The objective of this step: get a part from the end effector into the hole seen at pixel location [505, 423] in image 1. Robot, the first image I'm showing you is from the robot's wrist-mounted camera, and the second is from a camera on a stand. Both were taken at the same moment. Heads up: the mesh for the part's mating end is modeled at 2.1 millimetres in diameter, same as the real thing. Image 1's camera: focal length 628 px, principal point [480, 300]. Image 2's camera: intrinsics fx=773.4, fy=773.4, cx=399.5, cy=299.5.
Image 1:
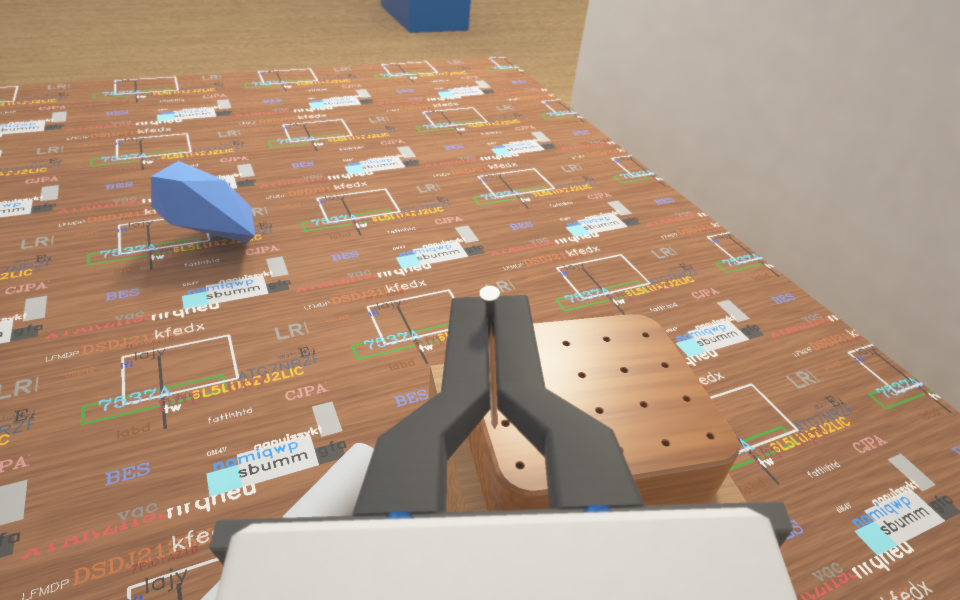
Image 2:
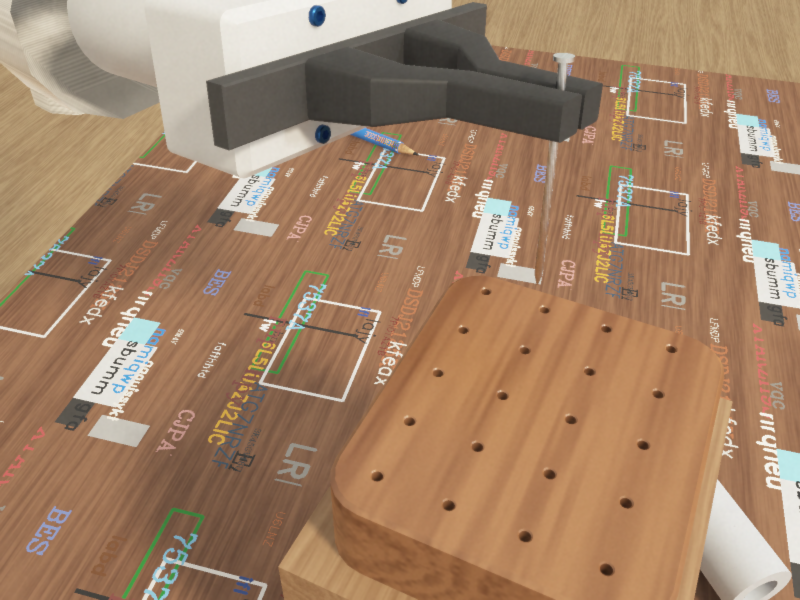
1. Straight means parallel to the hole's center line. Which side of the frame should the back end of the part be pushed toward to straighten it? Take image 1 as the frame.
Right

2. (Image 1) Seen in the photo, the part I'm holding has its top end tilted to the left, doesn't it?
Yes

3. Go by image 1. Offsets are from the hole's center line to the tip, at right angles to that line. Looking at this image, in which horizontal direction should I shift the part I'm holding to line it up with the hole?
To the right.

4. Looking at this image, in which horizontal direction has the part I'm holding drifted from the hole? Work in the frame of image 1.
To the left.

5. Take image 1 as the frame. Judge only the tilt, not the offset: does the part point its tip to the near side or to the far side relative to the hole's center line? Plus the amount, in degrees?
far side, 7°

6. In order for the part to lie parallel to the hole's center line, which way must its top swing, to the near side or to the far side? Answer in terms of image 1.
far side

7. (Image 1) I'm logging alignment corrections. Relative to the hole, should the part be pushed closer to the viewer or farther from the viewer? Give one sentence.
It should be pushed farther from the viewer.

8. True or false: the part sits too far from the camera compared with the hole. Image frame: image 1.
False
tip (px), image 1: [494, 428]
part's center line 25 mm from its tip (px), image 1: [492, 379]
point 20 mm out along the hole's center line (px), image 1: [513, 379]
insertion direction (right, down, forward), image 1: [-0.09, 0.77, 0.63]
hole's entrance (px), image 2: [544, 309]
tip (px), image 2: [537, 284]
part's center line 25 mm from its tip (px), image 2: [547, 197]
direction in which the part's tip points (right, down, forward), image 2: [-0.01, 0.84, 0.54]
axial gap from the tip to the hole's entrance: 3.0 mm
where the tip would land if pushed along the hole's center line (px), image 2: [535, 293]
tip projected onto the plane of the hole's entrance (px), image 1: [493, 435]
